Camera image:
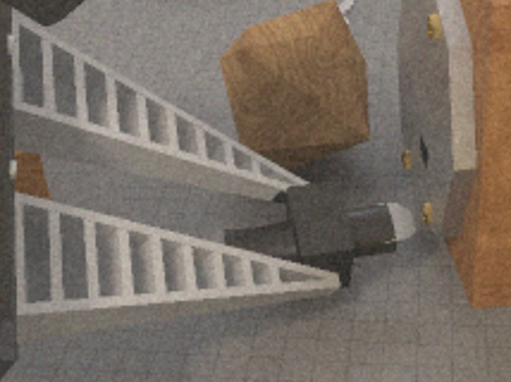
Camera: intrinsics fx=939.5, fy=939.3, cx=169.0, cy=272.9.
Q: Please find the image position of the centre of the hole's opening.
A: (424, 152)
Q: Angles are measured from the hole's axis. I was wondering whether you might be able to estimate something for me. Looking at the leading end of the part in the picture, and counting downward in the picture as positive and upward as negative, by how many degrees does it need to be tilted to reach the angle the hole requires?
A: +2°
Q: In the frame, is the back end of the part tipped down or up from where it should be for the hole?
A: down
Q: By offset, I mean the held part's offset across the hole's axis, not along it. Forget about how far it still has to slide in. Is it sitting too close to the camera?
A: Yes
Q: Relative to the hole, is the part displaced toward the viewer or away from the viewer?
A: Toward the viewer
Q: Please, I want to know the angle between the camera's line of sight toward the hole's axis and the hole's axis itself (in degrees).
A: 79 degrees
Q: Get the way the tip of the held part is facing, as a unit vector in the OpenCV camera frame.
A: [0.99, -0.14, -0.03]
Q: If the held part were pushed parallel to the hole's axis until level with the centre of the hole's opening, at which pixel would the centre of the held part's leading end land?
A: (440, 221)
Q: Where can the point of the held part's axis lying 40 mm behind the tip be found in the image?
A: (266, 245)
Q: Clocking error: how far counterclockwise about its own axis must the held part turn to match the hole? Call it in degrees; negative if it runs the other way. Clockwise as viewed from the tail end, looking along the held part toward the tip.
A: +24
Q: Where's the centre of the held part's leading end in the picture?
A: (412, 224)
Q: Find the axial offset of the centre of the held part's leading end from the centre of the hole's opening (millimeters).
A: 7.5 mm
